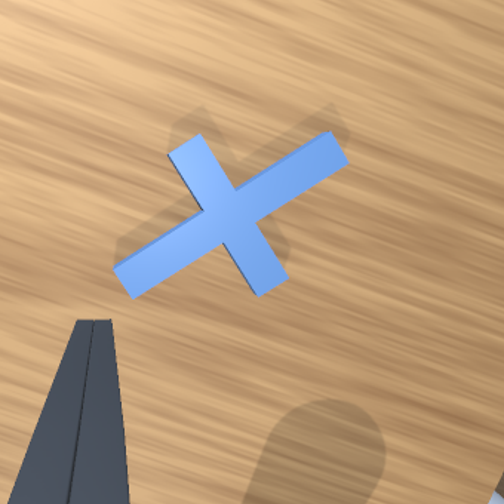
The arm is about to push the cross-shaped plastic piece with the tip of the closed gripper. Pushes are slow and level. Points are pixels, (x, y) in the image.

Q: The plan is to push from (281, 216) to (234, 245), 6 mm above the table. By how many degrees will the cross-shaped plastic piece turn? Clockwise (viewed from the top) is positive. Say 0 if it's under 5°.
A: 18
